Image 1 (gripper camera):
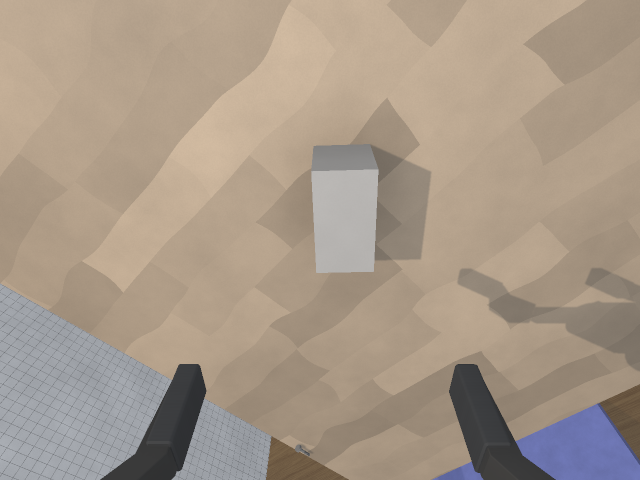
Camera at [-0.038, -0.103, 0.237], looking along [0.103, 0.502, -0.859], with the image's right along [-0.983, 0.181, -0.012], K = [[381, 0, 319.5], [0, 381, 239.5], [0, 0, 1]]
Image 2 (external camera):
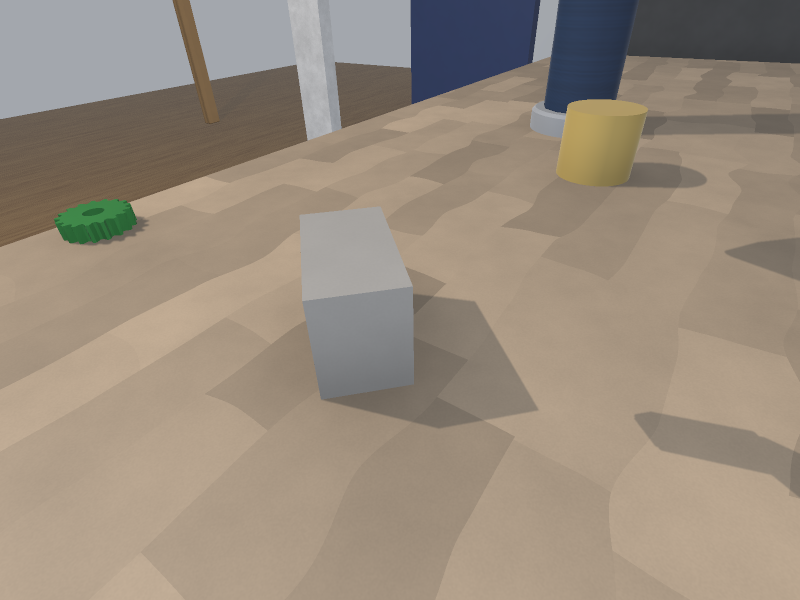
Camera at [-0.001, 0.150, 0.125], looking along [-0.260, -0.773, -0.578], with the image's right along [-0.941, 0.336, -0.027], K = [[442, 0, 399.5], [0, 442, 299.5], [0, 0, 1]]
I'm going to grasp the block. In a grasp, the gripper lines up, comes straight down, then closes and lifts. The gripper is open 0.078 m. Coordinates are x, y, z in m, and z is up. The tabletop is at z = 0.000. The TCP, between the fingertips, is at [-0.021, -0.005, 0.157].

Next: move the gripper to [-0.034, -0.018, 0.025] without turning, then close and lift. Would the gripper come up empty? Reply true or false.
false

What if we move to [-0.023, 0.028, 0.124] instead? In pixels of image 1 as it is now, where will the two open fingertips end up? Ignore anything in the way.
[254, 366] and [435, 367]

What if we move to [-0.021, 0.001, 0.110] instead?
[238, 298] and [420, 297]

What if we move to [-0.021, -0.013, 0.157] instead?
[193, 362] and [448, 362]

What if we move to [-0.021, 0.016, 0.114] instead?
[246, 330] and [424, 330]

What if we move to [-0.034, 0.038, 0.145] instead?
[279, 422] and [477, 423]

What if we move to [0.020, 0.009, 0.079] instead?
[178, 282] and [328, 282]

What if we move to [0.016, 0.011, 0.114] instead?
[163, 332] and [339, 332]

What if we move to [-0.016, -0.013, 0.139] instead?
[195, 324] and [420, 324]
